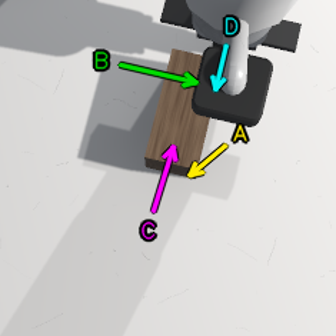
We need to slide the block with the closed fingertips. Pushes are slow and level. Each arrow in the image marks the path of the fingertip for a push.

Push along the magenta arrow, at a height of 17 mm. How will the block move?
It slides along with almost no turn.
